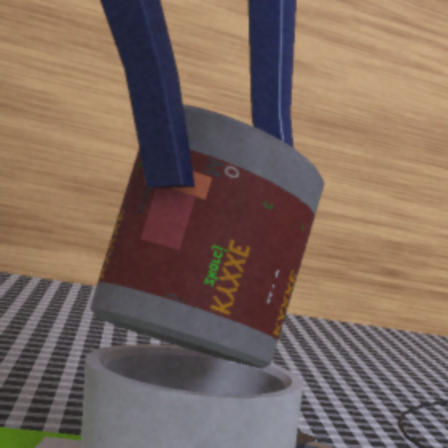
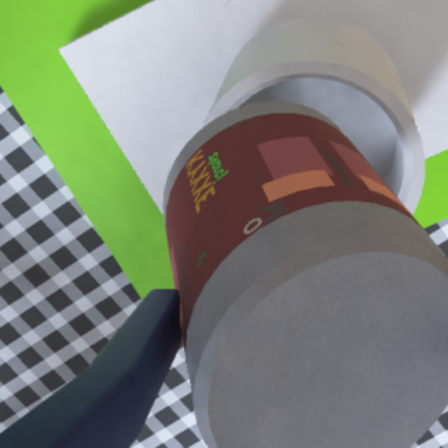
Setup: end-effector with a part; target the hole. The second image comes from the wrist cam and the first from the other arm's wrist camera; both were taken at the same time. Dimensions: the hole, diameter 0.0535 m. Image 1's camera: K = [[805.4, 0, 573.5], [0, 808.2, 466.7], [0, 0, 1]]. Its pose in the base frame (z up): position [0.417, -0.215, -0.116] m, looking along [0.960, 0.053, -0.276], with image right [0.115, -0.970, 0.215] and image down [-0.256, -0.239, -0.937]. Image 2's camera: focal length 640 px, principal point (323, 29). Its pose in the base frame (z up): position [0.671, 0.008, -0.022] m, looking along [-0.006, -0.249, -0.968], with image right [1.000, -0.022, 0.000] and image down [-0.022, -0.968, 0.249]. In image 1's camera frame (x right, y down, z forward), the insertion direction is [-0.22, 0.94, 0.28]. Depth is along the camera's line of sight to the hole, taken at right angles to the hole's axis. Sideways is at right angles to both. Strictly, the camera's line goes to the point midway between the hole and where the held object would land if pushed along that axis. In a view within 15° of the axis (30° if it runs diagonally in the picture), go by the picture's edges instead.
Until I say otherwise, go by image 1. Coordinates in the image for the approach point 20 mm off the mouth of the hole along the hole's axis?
(205, 308)
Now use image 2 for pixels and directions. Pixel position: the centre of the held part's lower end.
(263, 190)
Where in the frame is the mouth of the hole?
(309, 170)
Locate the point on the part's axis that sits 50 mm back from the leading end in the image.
(321, 318)
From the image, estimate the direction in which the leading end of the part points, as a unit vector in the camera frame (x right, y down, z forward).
[-0.31, -0.26, 0.91]
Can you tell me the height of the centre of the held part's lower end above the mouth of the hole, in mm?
10.0 mm
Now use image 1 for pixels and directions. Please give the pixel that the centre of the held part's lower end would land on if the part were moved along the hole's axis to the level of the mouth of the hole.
(180, 375)
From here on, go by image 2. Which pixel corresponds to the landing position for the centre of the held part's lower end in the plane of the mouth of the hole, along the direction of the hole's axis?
(266, 173)
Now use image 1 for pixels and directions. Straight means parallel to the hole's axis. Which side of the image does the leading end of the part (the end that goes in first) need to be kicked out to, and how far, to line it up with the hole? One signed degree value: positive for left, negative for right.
-11°
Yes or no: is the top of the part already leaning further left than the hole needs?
no
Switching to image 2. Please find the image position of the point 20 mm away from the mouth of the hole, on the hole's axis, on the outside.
(308, 208)
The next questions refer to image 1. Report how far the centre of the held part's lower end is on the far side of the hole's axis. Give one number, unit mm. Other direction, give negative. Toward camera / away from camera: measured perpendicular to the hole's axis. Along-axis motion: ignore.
-10.7
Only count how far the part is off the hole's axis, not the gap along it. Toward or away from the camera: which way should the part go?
Away from the camera
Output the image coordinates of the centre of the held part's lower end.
(182, 344)
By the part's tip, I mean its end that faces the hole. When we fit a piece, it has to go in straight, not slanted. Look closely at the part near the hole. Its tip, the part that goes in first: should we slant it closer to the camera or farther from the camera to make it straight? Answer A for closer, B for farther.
B
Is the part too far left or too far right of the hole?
left
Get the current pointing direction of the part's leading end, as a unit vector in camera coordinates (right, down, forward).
[-0.27, 0.96, -0.04]
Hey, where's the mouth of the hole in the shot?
(200, 369)
